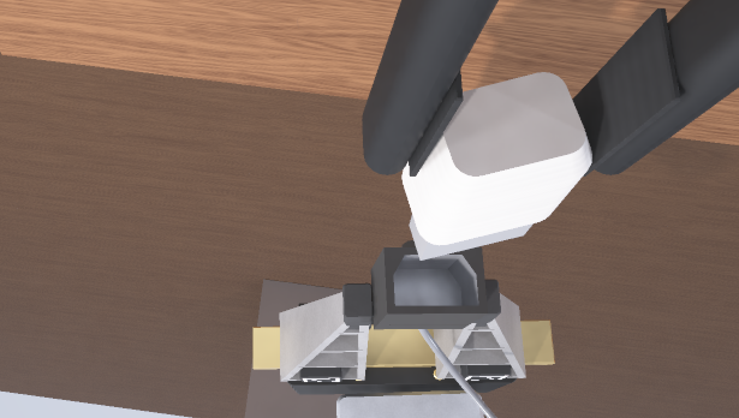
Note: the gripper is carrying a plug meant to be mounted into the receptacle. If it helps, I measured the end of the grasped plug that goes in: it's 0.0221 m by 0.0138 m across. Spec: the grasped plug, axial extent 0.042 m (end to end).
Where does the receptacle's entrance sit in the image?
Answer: (435, 279)
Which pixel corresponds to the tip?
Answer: (461, 218)
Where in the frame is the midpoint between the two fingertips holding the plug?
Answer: (493, 139)
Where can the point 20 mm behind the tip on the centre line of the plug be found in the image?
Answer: (480, 180)
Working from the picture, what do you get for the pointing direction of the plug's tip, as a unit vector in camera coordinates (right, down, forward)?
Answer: [0.12, 0.28, 0.95]
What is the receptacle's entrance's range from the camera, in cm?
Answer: 19.4 cm
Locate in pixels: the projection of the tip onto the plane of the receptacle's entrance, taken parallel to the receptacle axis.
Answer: (417, 270)
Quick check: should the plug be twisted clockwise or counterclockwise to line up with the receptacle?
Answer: clockwise
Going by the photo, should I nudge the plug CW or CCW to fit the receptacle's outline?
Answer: Nudge it 13° CW.
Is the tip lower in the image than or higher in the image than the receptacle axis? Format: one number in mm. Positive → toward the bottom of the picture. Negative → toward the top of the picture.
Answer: -2.6
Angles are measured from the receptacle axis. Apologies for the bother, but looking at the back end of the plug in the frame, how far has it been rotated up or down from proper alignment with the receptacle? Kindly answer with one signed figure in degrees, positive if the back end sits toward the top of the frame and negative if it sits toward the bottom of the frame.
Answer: +2°
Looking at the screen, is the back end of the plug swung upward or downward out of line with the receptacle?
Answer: upward
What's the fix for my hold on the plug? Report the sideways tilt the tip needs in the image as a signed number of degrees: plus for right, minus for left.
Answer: -5°
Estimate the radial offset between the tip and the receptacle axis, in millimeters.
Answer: 5.3
